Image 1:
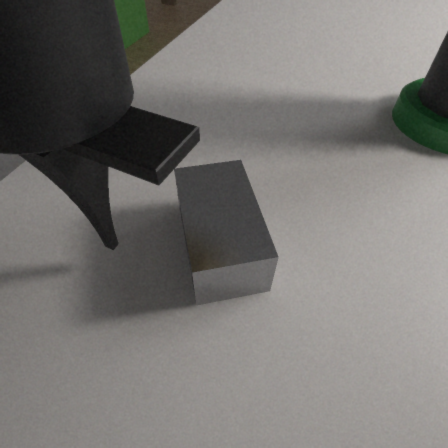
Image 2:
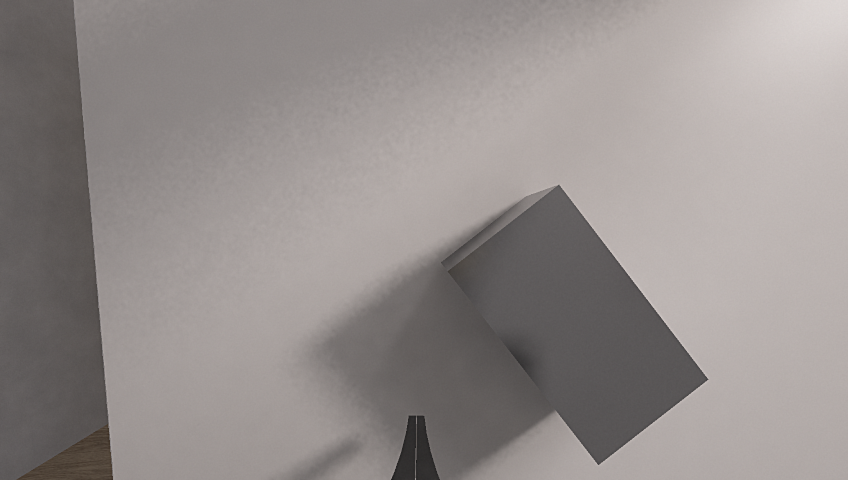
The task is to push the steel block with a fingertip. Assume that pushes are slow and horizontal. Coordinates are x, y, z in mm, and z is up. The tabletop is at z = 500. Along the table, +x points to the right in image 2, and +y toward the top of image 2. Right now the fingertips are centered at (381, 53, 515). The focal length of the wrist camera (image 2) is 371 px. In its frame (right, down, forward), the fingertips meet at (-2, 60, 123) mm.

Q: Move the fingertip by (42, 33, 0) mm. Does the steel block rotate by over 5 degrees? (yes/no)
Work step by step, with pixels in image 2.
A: The push goes from (416, 421) to (544, 322).
In image 2, it goes mostly right.
The center of mass is at (557, 313).
The push's line passes through the center of mass.
Pushing right, through the center of mass, slides it with almost no turn.
Answer: no

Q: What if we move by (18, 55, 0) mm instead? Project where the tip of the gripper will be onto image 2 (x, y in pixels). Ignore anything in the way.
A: (471, 254)

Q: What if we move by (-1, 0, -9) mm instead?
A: (415, 409)
